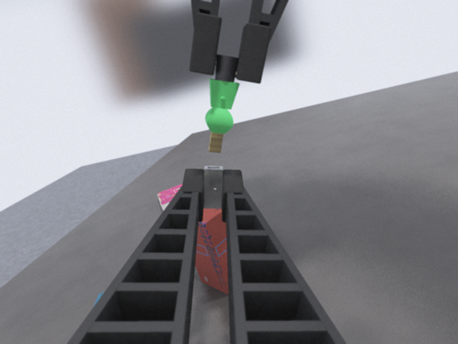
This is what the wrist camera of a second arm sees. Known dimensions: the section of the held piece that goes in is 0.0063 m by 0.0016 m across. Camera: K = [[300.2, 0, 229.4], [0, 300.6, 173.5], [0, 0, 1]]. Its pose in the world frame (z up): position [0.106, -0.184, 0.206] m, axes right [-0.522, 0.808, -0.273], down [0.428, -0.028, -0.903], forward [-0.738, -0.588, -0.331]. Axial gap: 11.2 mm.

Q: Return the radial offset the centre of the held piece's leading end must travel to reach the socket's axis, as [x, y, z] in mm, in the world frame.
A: [-6.0, -4.6, 0.3]
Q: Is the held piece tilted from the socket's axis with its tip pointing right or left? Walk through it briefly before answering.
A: Tip at (214, 152)
30 mm back along its center line: (222, 92)
If it were straight, that would be at (215, 92)
The difference has a component of 6.9 px right
At about 2.08 px/mm, that's 6.9 / 2.08 = 3.3 mm
Its rear end leans asin(3.3 / 30) = 6° that way, so its tip points left
Final answer: Left
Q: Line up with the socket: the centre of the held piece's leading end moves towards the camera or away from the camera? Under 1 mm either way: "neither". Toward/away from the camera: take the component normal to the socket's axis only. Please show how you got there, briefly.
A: Tip at (214, 152), socket at (213, 167)
Gap along the axis ≈ 11.2 mm
Pushed straight in, it lands at (214, 172)
Its miss has a component of 4.8 px towards the camera
Scale that way ≈ 0.63 px/mm
Offset = 4.8 / 0.63 = 7.6 mm
Final answer: Away
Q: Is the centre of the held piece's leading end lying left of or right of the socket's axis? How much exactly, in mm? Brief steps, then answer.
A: Tip at (214, 152), socket at (213, 167)
Gap along the axis ≈ 11.2 mm
Pushed straight in, it lands at (214, 172)
Its miss has a component of 0.6 px right
Scale that way ≈ 1.85 px/mm
Offset = 0.6 / 1.85 = 0.3 mm
Final answer: Right, 0.3 mm
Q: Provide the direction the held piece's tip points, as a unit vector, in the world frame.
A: [0.22, -0.35, -0.91]
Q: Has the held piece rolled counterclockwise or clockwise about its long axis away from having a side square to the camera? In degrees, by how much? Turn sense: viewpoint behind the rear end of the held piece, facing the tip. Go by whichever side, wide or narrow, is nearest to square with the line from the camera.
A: Can't tell exactly from this view: somewhere between 3° counterclockwise and 41° counterclockwise. A closer look or another angle would help.
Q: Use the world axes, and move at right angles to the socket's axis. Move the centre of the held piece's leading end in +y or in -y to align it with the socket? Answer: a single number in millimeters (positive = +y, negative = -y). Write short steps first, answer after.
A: Move right ≈ -0.3 mm, along [-0.55, 0.77, -0.31]
Move away from the camera ≈ 7.6 mm, along [-0.82, -0.57, 0.02]
y: -0.3 × 0.77 + 7.6 × -0.57 = -4.6 mm
Final answer: -4.6
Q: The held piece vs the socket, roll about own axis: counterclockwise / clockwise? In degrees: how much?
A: Unclear from this view: somewhere between 21° clockwise and 17° counterclockwise. A closer look or another angle would help.
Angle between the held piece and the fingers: 1°
